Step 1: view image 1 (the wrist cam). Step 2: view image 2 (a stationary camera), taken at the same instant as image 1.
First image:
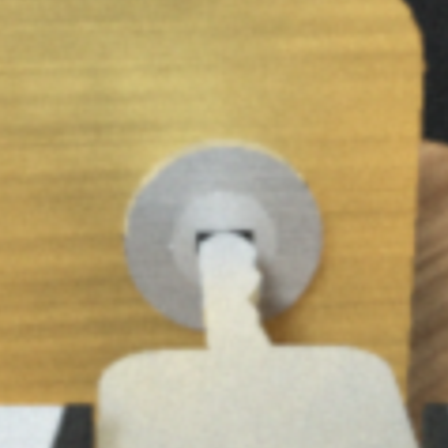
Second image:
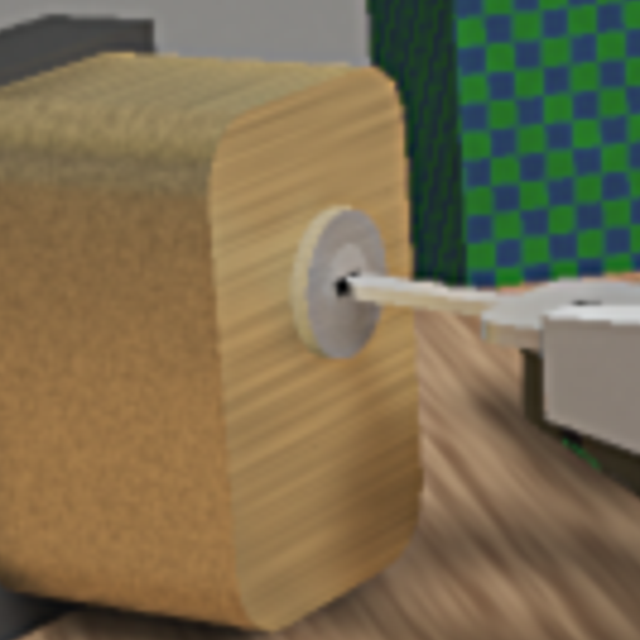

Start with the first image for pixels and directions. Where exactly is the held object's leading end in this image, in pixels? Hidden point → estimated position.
[226, 242]

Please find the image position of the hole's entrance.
[224, 241]

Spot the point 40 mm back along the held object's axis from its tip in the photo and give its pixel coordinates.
[249, 407]

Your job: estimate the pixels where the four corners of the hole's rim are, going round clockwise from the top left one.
[194, 232], [253, 229], [253, 251], [195, 254]

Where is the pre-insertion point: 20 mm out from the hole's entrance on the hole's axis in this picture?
[245, 310]

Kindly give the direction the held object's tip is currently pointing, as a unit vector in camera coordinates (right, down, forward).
[-0.10, -0.45, 0.89]

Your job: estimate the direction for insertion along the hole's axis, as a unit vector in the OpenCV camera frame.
[-0.16, -0.43, 0.89]

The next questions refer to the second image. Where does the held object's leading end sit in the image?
[348, 284]

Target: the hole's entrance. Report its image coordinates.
[347, 284]

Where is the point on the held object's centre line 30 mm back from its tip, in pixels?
[511, 306]

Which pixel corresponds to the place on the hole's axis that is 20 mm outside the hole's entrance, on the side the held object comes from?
[458, 294]

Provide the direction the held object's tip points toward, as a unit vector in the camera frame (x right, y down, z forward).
[-0.80, -0.18, 0.57]

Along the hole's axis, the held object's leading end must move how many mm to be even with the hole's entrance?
0.2 mm

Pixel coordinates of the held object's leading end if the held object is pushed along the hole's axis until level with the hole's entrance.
[347, 284]

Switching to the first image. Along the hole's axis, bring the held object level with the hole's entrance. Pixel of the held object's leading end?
[225, 242]

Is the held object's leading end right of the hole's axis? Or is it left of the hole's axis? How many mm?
Right, 0.1 mm

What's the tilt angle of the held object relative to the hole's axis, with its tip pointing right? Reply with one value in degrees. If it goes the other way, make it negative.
3

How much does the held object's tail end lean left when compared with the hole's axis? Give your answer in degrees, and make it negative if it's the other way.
3
